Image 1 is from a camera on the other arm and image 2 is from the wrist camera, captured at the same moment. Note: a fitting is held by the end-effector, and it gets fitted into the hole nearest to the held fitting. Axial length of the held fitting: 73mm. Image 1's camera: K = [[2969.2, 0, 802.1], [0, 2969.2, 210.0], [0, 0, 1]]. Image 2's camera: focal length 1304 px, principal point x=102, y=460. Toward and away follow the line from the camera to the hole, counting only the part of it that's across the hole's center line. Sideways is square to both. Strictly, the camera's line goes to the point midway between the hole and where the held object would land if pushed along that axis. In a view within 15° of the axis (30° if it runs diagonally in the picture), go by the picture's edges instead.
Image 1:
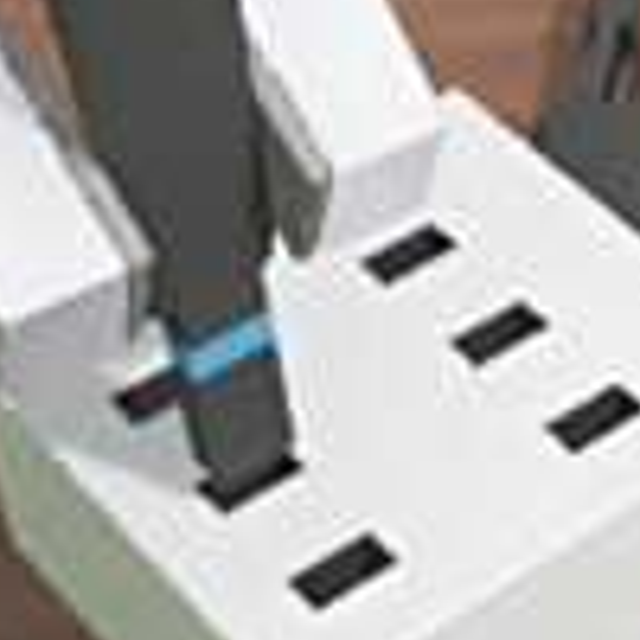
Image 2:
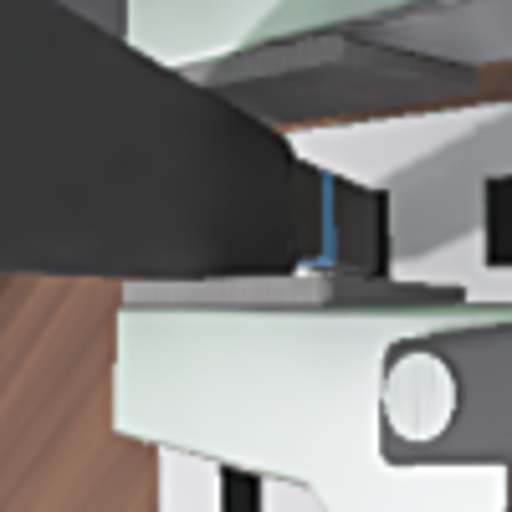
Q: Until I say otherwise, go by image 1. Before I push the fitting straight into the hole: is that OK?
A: Yes. It's lined up and straight, so guide it straight in.
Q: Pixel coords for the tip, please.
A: x=246, y=453
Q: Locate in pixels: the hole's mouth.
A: x=250, y=477
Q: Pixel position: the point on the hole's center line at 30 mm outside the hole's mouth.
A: x=188, y=187
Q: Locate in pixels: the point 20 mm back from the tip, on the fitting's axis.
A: x=205, y=264
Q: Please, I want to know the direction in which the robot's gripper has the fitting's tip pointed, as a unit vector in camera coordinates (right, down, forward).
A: [0.02, 0.74, 0.67]
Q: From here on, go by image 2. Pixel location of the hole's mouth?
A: x=365, y=235
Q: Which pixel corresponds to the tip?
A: x=355, y=233
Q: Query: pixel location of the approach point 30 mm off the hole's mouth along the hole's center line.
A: x=238, y=196
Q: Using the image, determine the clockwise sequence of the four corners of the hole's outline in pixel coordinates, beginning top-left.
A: x=340, y=194, x=387, y=189, x=390, y=276, x=342, y=280
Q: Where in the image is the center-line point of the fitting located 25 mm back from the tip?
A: x=248, y=199
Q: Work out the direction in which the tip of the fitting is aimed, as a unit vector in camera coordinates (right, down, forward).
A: [0.48, -0.06, 0.88]
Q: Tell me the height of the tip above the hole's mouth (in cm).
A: 0.27
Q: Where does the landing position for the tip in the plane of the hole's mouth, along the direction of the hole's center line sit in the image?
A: x=364, y=236
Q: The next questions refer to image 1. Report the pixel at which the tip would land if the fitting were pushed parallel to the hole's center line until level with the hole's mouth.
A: x=251, y=477
